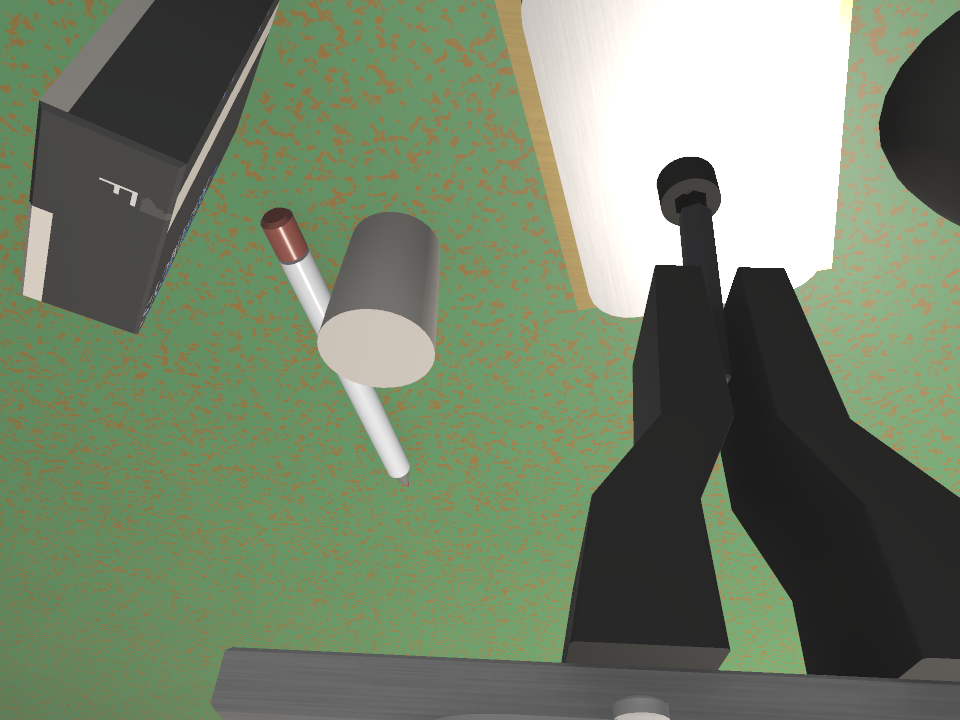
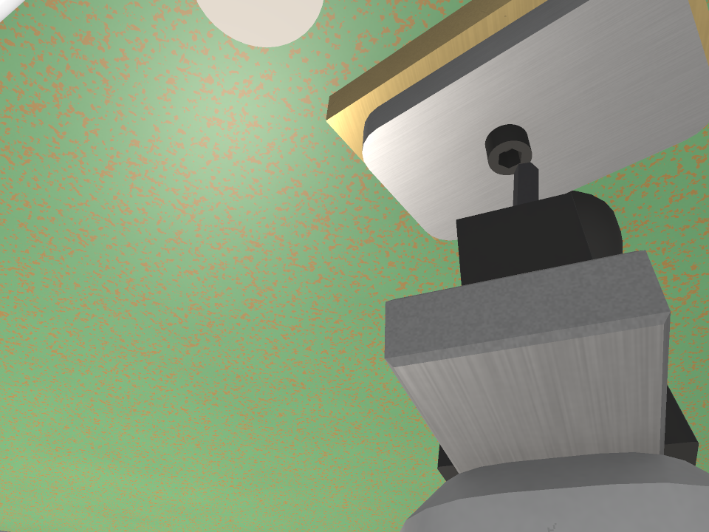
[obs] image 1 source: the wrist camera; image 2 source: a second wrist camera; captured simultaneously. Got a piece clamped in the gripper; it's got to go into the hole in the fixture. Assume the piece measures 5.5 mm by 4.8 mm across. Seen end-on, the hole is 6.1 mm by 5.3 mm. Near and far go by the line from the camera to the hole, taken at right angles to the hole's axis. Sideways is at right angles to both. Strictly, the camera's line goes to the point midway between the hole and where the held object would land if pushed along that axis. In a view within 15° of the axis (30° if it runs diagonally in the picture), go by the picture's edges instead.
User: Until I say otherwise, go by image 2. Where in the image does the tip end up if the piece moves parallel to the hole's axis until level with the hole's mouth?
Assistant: (521, 152)

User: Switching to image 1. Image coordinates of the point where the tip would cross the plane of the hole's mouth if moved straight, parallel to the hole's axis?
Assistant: (689, 189)

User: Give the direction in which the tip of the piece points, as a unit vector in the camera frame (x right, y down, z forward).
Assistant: [0.07, -0.84, 0.53]

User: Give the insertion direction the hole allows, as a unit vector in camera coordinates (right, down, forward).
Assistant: [0.05, -0.75, 0.66]

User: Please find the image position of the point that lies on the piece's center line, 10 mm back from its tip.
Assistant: (699, 258)

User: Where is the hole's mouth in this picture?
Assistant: (690, 203)

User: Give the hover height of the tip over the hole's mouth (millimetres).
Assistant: 6.7 mm

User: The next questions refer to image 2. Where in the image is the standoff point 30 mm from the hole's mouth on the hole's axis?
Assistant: (529, 248)

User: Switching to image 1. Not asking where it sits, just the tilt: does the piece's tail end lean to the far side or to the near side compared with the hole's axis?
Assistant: Far side

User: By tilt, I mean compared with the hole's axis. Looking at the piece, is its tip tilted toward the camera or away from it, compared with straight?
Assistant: toward

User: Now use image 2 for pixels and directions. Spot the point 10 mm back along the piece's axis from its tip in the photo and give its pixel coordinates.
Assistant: (525, 199)

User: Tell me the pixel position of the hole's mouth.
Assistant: (510, 158)

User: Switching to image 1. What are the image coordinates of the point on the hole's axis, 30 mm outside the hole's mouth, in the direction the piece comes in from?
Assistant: (718, 325)

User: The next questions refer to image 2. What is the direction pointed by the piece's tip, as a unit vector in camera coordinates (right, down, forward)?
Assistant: [0.20, -0.76, 0.62]

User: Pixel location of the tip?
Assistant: (526, 170)

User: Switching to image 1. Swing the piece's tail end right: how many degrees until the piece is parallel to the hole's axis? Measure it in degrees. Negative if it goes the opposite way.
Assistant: 5

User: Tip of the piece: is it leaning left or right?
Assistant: Right.

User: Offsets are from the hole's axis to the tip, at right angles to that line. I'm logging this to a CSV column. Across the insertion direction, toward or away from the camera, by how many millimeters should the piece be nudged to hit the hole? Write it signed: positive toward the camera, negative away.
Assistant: -3.1

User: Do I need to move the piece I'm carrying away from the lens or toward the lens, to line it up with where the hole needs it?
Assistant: I need to move it away from the lens.

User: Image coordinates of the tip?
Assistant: (694, 213)

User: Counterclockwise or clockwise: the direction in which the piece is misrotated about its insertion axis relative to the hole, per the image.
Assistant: clockwise

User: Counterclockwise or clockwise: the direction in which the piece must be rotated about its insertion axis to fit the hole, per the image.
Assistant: counterclockwise
